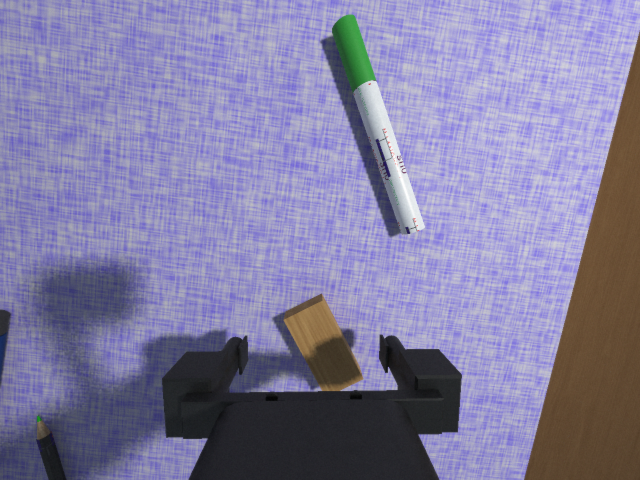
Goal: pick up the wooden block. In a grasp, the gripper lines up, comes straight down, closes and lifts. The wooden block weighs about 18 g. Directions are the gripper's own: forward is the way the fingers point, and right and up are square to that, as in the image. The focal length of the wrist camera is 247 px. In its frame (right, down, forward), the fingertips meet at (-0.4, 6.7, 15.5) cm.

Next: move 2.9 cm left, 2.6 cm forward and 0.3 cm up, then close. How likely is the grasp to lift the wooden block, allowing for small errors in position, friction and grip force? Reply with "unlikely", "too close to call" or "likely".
unlikely
